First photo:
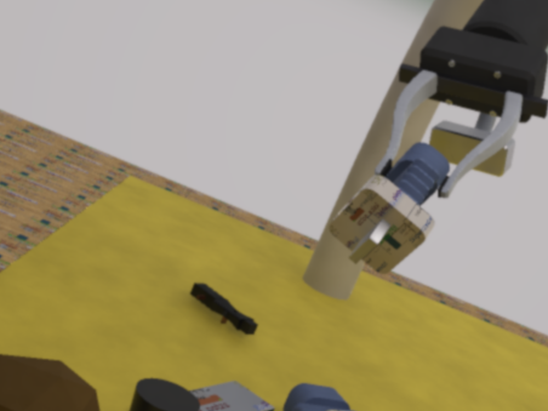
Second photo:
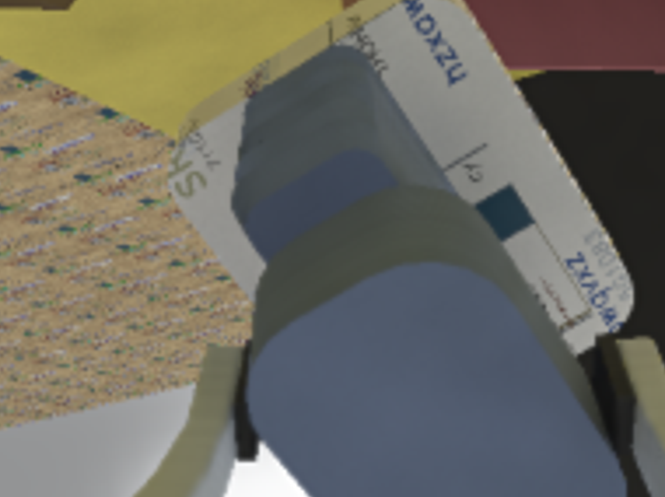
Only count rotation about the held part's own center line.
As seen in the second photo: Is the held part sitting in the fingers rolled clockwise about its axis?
No
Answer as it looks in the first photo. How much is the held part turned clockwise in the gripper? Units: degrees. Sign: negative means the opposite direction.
31.1
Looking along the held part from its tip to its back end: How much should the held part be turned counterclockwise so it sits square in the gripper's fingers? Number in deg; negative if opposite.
31.1
